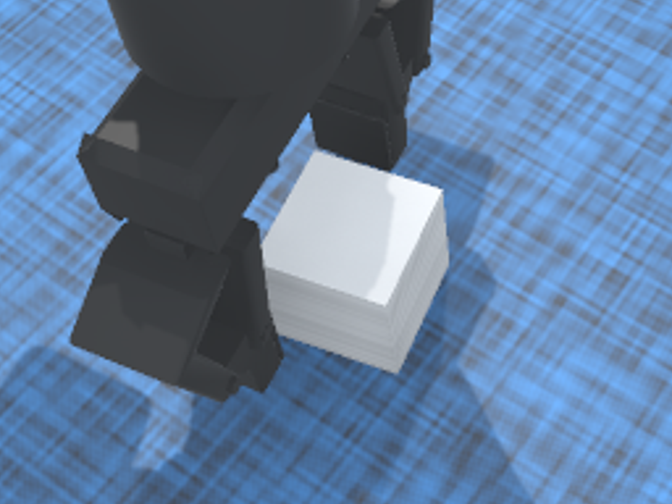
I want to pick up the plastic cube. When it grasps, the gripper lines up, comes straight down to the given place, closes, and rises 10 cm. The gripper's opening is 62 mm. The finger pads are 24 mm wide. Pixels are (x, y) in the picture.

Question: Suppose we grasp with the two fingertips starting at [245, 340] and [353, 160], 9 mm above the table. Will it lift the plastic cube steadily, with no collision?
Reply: Yes
